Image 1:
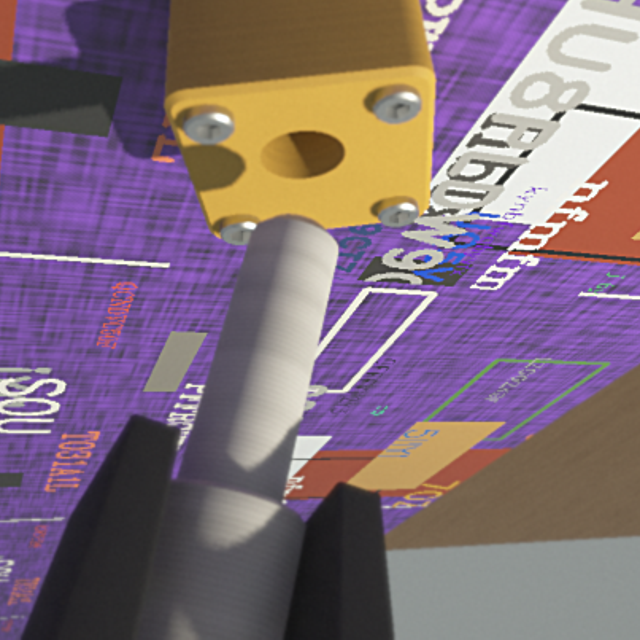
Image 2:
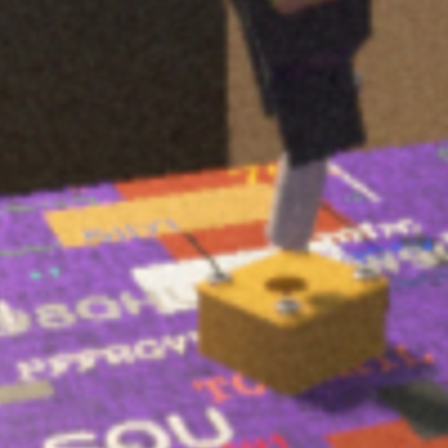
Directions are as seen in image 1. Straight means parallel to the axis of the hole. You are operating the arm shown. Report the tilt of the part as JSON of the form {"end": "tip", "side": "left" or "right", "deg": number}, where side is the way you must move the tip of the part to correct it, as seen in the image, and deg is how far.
{"end": "tip", "side": "left", "deg": 16}
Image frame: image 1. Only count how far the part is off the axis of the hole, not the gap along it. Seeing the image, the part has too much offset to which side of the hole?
The left
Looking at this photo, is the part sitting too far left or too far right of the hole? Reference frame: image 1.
It's sitting too far left.
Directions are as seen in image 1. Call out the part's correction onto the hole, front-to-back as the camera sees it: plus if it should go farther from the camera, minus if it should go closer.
+1 mm
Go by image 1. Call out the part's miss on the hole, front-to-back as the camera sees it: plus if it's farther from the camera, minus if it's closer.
-1 mm
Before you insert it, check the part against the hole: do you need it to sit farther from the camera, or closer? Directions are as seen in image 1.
Farther
